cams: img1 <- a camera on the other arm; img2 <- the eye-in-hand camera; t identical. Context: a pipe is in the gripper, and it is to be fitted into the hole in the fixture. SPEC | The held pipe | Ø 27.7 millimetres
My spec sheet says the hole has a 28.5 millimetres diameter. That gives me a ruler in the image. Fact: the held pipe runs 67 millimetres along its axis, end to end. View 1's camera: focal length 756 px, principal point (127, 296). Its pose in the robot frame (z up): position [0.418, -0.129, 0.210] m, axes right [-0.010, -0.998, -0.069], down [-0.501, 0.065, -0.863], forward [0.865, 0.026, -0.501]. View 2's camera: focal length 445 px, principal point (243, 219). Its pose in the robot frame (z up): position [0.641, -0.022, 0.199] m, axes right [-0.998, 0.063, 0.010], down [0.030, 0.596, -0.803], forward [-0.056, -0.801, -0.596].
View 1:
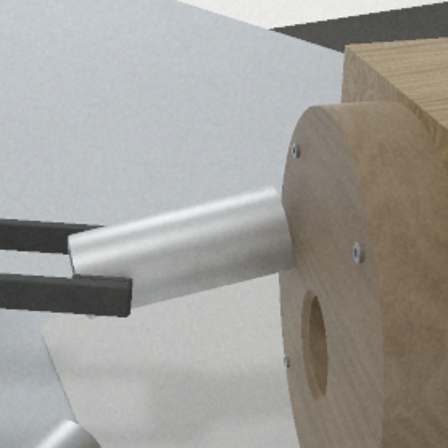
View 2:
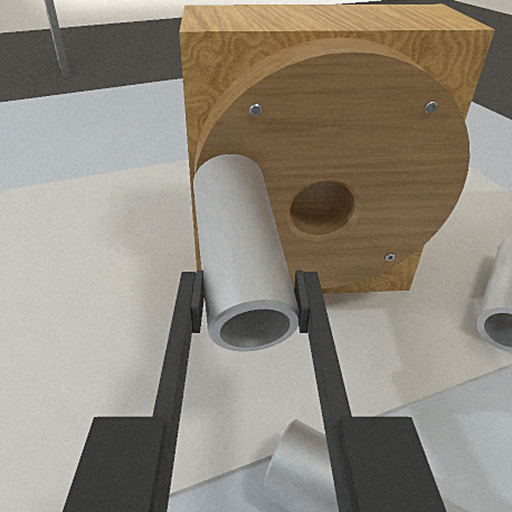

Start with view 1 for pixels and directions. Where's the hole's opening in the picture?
(313, 345)
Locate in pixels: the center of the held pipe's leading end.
(279, 227)
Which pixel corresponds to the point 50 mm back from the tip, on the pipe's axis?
(127, 265)
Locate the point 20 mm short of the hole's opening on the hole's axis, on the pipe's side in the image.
(243, 350)
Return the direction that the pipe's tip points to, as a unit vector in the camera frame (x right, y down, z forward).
[0.97, -0.24, -0.03]
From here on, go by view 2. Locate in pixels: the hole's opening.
(323, 212)
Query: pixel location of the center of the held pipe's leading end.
(228, 182)
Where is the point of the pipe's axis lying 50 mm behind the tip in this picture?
(246, 283)
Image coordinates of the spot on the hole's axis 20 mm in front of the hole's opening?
(333, 241)
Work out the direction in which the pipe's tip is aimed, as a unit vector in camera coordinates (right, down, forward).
[-0.14, -0.71, 0.69]
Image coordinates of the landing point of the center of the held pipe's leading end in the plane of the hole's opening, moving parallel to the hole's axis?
(228, 178)
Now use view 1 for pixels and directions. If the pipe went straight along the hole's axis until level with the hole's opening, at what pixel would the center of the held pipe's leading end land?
(288, 227)
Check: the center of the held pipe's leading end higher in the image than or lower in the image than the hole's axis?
Higher
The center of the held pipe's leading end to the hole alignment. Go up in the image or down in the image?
Down
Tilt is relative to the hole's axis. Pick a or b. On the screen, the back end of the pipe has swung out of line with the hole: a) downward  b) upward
a
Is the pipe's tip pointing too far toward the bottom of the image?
No
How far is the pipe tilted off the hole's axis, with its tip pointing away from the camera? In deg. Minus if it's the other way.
0
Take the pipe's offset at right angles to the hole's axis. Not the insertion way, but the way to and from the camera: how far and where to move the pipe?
26.5 mm closer to the camera
